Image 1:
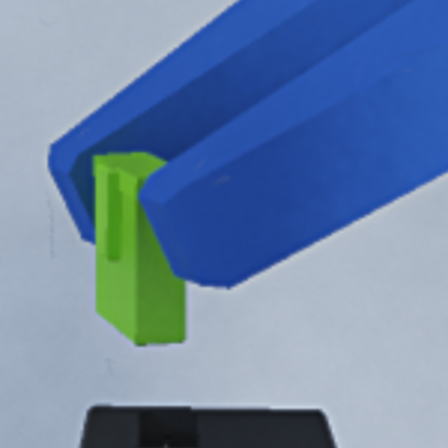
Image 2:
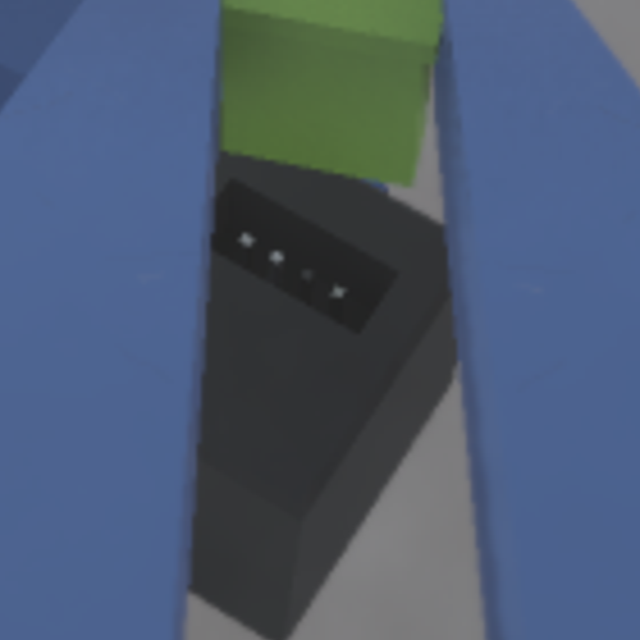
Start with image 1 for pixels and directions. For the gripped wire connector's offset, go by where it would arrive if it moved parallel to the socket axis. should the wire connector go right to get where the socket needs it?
yes

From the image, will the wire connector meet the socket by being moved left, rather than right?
No

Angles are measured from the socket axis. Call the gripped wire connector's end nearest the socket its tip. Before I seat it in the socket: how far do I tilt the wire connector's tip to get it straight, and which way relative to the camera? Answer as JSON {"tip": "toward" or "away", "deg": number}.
{"tip": "toward", "deg": 3}

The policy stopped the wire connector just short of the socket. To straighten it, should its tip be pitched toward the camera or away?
Its tip should be pitched toward the camera.

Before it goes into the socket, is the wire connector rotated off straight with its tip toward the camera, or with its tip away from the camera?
It's rotated with its tip away from the camera.
